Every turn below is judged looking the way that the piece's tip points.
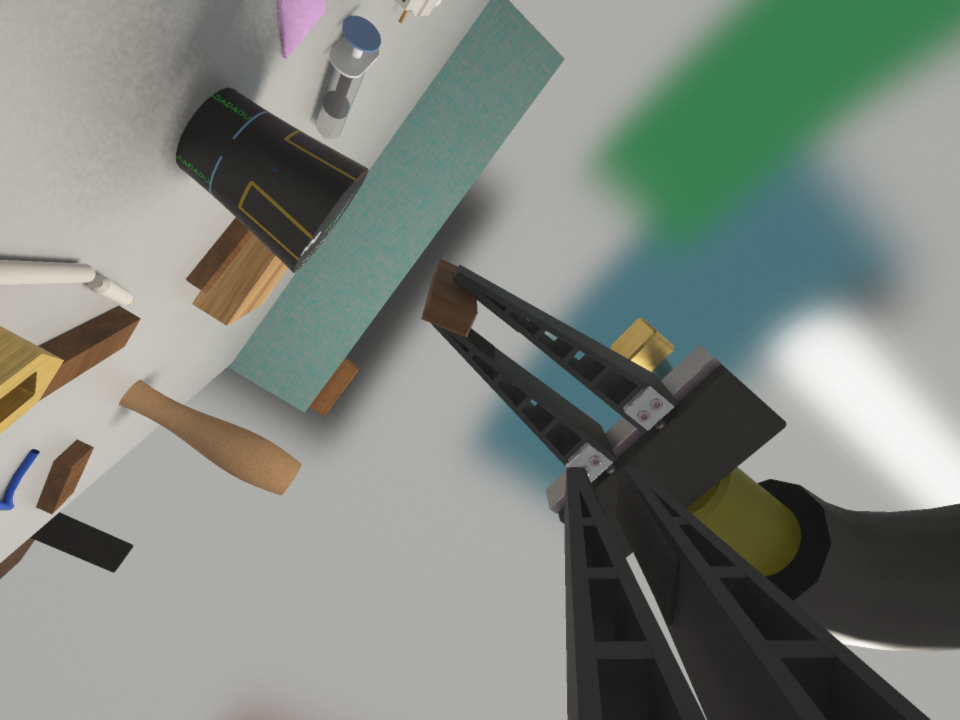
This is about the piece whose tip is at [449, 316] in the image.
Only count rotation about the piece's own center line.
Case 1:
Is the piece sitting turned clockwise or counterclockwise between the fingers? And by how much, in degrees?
Clockwise, 16°
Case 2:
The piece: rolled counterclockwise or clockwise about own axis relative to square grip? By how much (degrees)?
Clockwise, 16°
